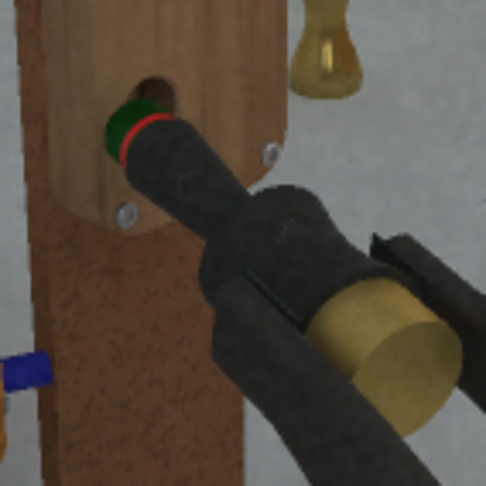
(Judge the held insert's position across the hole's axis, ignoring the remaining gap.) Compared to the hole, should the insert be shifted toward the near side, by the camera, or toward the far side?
Toward the far side, 4.6 mm.

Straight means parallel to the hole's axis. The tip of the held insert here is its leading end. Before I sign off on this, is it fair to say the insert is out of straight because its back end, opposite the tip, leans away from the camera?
No

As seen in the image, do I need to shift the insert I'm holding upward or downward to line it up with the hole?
upward

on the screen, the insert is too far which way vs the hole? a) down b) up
a

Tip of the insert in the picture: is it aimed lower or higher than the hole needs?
higher

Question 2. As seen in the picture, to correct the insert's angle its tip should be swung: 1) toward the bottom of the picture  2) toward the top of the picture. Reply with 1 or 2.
1

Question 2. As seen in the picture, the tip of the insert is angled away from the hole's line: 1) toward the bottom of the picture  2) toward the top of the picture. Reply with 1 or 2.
2
